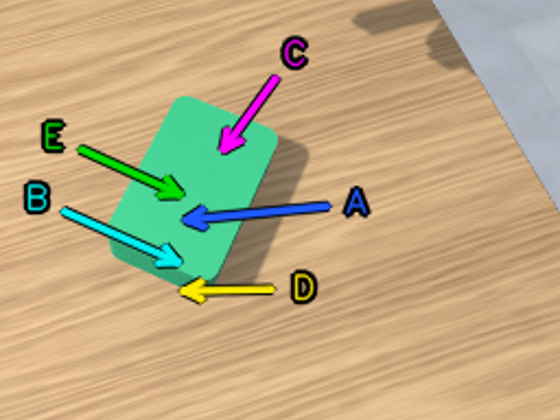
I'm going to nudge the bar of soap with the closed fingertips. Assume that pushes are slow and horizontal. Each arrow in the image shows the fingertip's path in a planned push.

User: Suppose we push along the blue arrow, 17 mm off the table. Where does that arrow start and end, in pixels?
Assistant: From (327, 206) to (186, 219)

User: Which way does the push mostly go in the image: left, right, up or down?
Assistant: left

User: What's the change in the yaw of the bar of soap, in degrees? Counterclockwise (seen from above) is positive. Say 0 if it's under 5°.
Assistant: -30
